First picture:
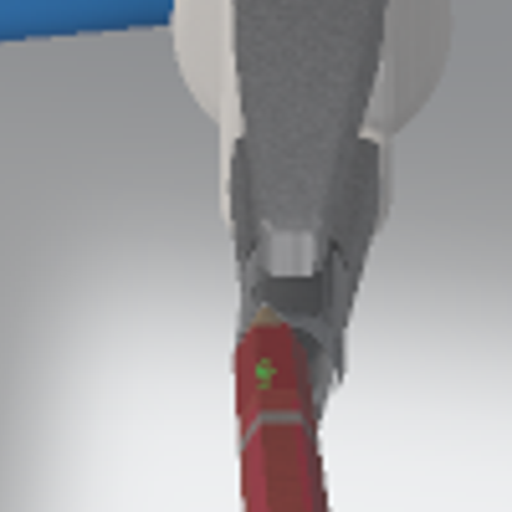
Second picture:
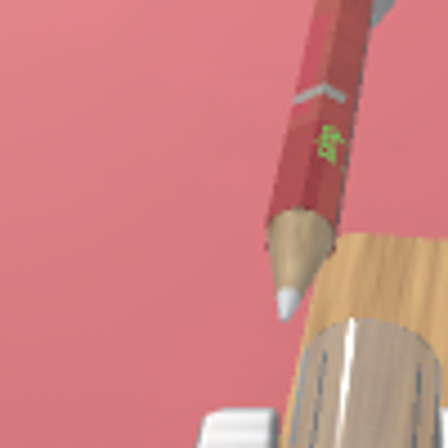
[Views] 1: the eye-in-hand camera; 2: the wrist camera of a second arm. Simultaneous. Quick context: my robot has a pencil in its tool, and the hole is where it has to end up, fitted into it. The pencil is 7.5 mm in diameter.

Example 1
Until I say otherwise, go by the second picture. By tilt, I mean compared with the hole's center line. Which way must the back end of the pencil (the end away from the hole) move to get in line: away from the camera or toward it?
Toward it

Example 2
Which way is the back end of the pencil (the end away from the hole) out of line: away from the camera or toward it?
Away from the camera

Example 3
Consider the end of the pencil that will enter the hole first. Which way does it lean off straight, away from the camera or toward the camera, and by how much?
Toward the camera, 5°

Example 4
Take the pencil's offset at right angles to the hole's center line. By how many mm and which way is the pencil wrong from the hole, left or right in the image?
8.1 mm left

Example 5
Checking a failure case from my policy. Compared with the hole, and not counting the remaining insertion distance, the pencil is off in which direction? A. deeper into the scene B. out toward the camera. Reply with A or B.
B
